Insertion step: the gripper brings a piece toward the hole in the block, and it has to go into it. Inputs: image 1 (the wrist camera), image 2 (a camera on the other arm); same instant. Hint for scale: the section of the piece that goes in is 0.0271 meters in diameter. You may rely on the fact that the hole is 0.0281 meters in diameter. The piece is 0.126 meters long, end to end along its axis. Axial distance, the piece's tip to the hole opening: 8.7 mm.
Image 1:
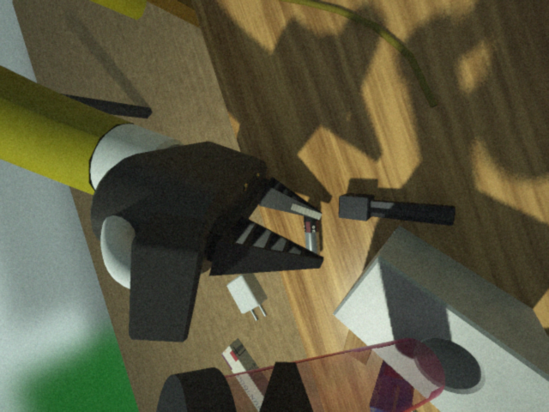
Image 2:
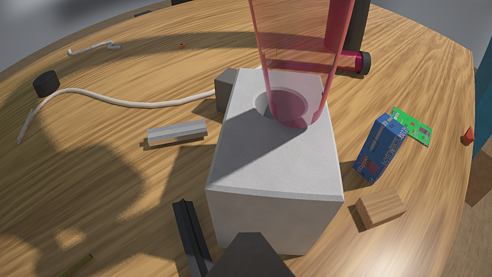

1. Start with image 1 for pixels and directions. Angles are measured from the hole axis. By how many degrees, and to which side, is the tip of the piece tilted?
20.4° to the right
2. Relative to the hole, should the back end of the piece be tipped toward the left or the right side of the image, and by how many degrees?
Toward the right side, 20.4 degrees
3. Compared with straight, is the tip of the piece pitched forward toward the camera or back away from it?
The tip is pitched back away from the camera.
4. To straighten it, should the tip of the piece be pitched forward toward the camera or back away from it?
The tip should be pitched forward toward the camera.
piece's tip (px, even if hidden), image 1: (416,366)
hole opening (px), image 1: (446,365)
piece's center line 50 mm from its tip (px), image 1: (359,387)
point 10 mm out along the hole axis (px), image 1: (446,379)
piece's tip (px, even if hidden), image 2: (296,102)
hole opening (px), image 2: (280,102)
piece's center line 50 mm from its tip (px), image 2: (299,36)
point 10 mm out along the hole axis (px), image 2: (282,87)
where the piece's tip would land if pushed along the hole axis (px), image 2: (293,116)
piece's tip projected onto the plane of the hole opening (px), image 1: (418,355)
